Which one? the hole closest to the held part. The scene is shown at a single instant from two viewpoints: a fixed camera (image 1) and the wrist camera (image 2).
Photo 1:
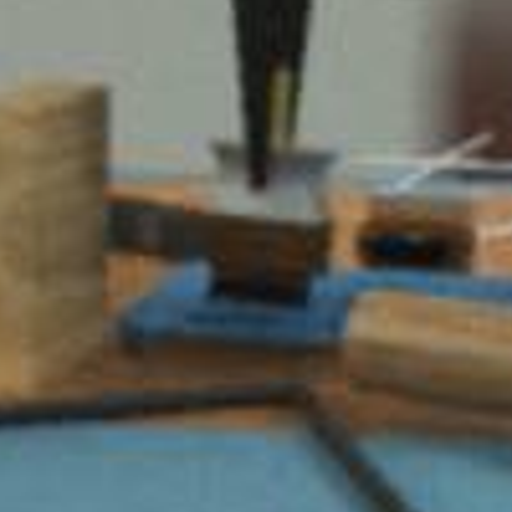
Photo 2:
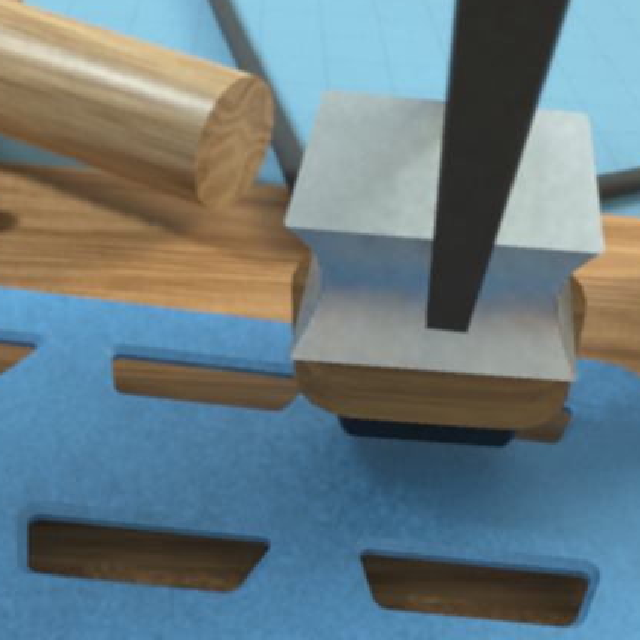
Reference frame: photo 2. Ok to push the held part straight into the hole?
Not yet. Tilt the held part's back end 3 deg right and 7 deg away from the camera, pivoting on its tip. Shift the held part 6.7 mm right and 7.9 mm away from the camera. Then push it straight in.
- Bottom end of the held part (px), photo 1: (260, 302)
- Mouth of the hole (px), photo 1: (226, 319)
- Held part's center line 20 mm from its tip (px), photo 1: (267, 227)
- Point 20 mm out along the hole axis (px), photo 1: (228, 244)
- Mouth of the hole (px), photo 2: (479, 410)
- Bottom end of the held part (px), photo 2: (428, 421)
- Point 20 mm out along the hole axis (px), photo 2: (501, 296)
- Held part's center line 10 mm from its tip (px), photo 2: (433, 368)
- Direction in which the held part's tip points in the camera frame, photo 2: [-0.10, 0.80, 0.59]
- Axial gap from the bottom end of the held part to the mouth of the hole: 3.5 mm
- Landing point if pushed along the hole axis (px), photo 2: (425, 440)
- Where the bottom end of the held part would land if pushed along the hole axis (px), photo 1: (259, 315)

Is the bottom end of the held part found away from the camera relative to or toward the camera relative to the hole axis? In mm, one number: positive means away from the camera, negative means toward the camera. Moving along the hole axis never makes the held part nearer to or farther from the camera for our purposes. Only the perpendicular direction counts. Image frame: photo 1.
5.7

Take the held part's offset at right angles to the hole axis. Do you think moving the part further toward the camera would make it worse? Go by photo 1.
No
